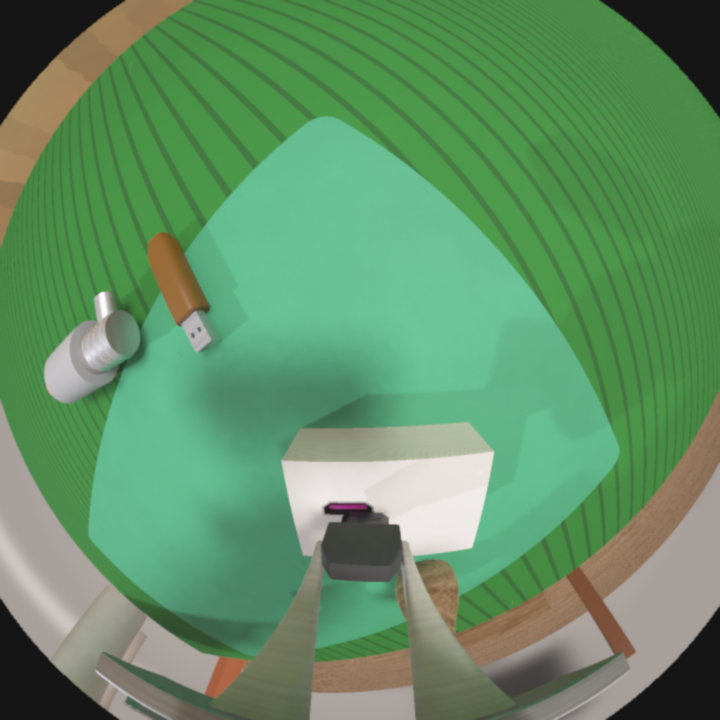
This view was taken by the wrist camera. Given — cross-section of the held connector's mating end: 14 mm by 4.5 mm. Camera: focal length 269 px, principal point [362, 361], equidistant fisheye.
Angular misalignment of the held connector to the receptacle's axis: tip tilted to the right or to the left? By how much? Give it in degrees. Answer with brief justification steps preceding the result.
Tip at [365, 517]
20 mm back along its center line: [361, 557]
If it were straight, that would be at [364, 568]
The difference has a component of 3.7 px to the left
At about 4.15 px/mm, that's 3.7 / 4.15 = 0.9 mm
Its rear end leans asin(0.9 / 20) = 3° that way, so its tip points to the right
Answer: right, 3°
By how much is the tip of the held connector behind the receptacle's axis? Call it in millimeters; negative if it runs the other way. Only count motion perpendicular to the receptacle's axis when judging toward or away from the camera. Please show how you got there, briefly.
Tip at [365, 517], receptacle at [347, 509]
Gap along the axis ≈ 0.7 mm
Pushed straight in, it lands at [365, 516]
Its miss has a component of 6.2 px away from the viewer
Scale that way ≈ 2.33 px/mm
Offset = 6.2 / 2.33 = 2.7 mm
Answer: 2.7
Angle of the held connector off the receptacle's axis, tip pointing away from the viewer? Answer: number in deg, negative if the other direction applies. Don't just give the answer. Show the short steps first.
If it were straight, the held connector would be seen about 43° from end-on
It's seen about 31° from end-on
Its rear end leans 43 - 31 = 12° toward the viewer, so its tip points away from the viewer
Answer: 12
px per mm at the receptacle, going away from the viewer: 2.4
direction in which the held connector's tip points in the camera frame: [0.06, 0.04, 1.00]
